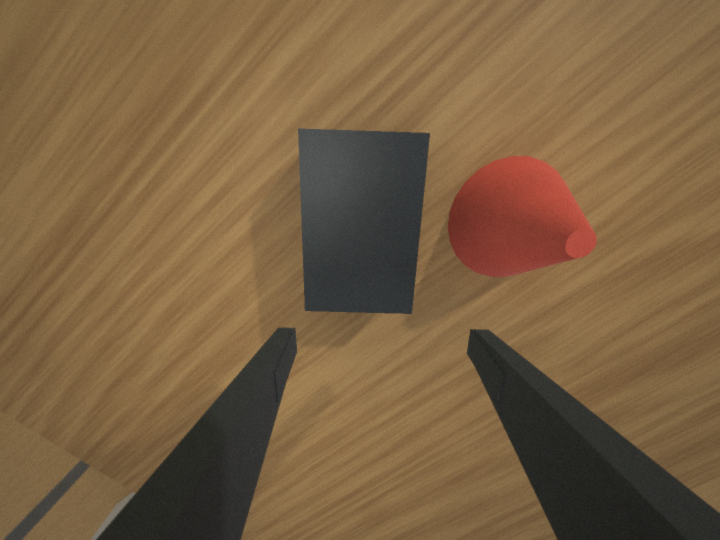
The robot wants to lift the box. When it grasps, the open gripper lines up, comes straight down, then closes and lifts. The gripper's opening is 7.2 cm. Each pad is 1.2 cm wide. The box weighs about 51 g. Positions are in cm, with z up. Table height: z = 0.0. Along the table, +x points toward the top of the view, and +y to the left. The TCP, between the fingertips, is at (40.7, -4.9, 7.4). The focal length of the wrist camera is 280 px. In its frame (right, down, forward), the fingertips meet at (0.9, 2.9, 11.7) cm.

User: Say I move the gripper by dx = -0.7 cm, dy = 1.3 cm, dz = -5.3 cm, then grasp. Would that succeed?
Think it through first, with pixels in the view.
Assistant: Open fingertips: (295, 299) and (414, 300)
Their height above the table: 2.0 cm
Way in: clear.
The fingers overlap it by 2.0 cm from their tips.
Width at the pads: 5.6 cm
Once gripped, the pads press on it head-on.
Weight: about 51 g
Center of mass: (360, 224), 4.4 cm horizontally from the middle of where it's gripped
The pads can hold that.
Answer: Yes.
